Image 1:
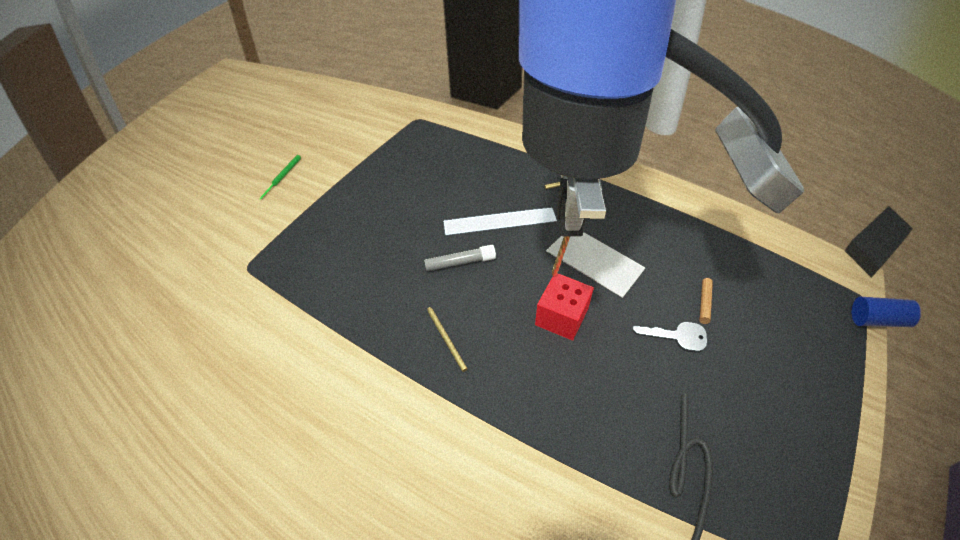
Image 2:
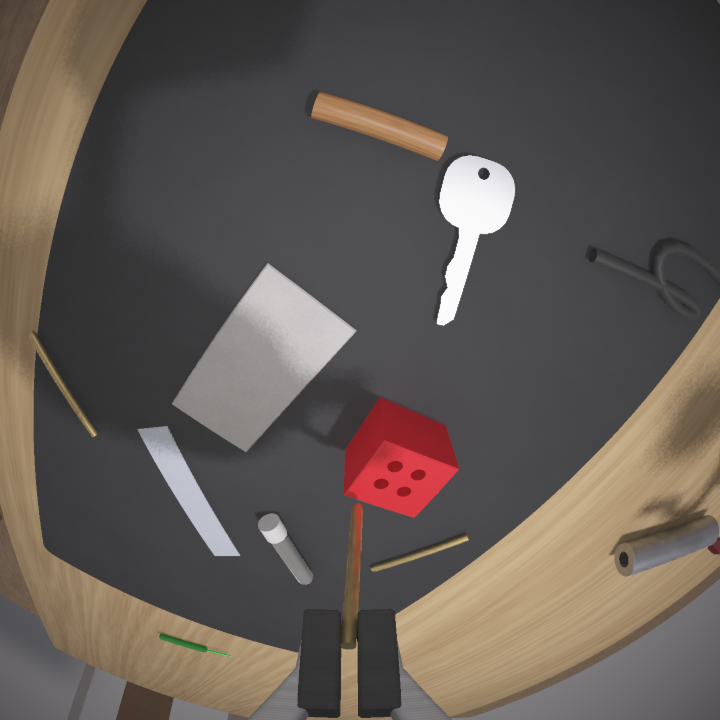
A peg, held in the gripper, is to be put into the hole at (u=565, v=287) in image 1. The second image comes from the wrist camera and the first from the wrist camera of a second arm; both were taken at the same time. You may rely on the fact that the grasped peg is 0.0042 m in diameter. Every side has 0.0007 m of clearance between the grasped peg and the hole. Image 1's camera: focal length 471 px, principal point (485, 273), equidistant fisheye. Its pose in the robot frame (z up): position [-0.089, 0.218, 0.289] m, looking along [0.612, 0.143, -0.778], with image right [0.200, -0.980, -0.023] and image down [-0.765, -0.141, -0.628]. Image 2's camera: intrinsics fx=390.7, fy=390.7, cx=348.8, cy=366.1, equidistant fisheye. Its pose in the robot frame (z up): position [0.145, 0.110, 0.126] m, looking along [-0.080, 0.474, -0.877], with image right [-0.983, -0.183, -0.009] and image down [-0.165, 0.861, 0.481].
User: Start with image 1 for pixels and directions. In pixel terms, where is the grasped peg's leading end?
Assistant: (553, 274)
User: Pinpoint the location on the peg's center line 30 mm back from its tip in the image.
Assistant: (564, 244)
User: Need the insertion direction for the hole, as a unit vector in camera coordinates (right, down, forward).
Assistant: [0.02, 0.63, 0.78]
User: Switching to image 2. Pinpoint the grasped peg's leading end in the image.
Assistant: (357, 506)
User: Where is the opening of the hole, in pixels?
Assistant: (381, 483)
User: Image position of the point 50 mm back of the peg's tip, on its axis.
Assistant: (350, 619)
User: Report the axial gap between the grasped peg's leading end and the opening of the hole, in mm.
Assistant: 3.7 mm
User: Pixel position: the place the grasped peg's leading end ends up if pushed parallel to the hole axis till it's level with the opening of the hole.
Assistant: (357, 498)
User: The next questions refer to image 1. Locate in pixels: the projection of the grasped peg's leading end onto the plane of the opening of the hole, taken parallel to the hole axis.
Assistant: (553, 277)
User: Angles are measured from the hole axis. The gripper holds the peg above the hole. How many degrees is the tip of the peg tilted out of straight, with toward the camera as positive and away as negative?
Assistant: +4°
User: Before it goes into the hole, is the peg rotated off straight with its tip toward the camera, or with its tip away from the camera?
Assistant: It's rotated with its tip toward the camera.
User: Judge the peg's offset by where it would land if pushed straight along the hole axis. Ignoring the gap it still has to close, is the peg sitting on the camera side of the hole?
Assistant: No
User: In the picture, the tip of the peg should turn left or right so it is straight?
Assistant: right
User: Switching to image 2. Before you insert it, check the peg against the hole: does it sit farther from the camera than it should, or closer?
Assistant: Farther
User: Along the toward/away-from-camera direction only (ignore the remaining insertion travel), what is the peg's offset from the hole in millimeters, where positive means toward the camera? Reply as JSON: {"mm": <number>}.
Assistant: {"mm": -7.6}
